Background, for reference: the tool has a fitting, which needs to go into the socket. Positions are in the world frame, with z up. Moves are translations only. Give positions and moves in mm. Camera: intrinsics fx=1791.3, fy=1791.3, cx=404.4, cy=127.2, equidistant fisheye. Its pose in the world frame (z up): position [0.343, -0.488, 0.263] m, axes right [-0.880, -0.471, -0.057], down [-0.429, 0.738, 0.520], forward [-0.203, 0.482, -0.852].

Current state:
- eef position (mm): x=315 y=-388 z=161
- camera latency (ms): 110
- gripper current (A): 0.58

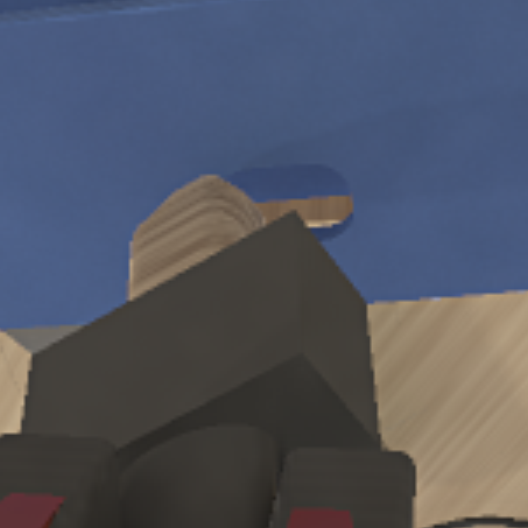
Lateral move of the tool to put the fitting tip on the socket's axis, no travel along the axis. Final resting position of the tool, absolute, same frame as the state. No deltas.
x=306 y=-389 z=161

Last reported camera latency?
110 ms
